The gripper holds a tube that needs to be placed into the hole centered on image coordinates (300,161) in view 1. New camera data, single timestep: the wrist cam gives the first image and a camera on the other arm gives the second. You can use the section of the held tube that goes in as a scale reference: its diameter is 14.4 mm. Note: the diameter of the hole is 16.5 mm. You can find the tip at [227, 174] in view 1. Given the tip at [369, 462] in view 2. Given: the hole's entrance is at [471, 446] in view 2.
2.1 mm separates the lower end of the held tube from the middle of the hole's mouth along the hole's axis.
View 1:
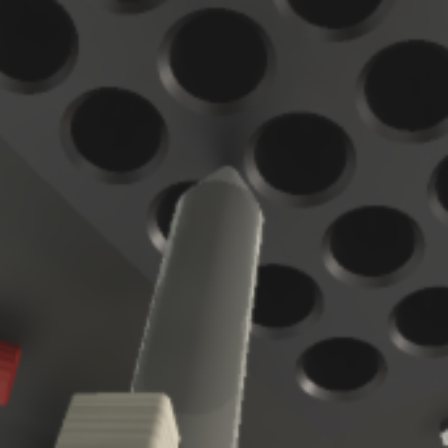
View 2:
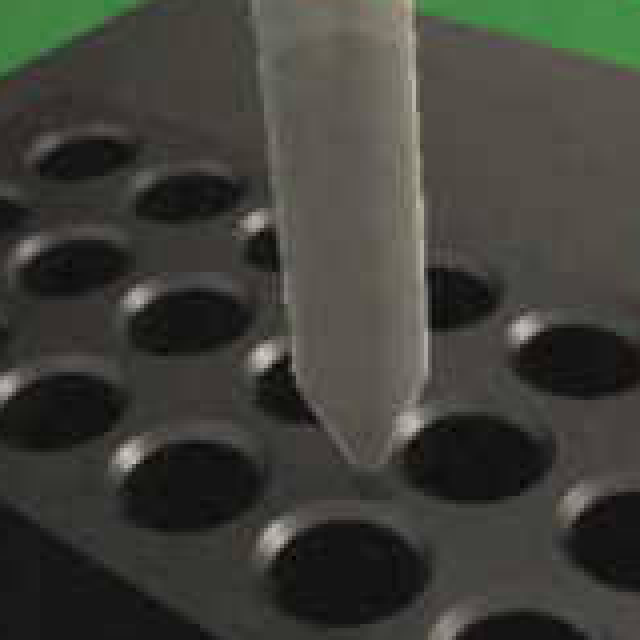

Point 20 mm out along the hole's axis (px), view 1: [297, 228]
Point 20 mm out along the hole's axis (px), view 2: [472, 306]
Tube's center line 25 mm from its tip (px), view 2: [354, 279]
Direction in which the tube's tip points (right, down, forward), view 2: [0.07, 0.73, 0.68]
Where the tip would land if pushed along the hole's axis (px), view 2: [369, 476]
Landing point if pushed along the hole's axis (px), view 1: [228, 168]
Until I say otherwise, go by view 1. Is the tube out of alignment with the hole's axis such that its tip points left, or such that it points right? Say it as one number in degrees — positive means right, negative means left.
1
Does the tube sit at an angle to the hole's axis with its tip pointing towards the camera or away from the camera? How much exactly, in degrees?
0°
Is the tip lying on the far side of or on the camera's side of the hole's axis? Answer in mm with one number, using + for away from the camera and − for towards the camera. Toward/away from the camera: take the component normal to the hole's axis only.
2.8
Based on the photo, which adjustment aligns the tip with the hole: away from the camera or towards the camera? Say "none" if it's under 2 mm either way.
Towards
